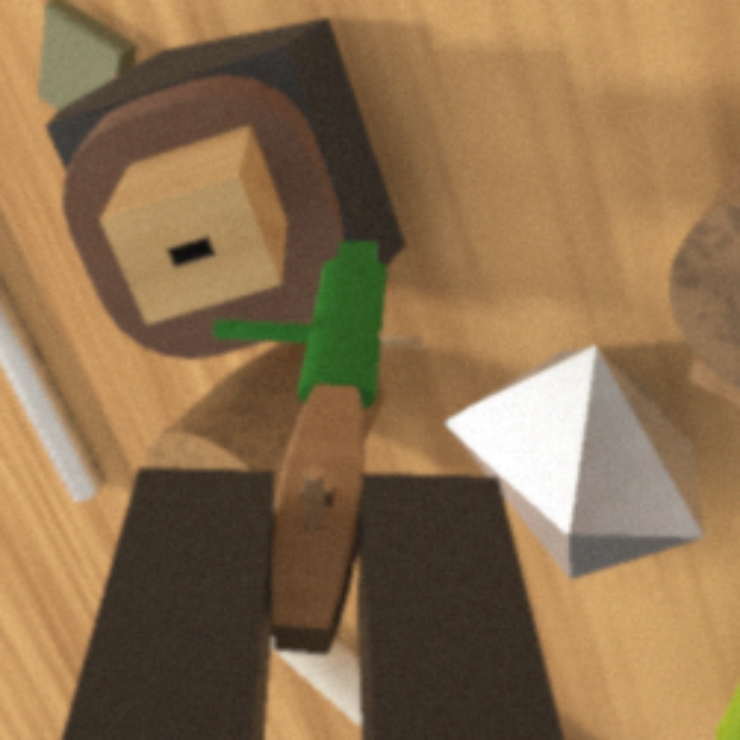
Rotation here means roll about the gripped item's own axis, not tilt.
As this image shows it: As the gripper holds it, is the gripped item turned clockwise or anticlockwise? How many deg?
1° anticlockwise
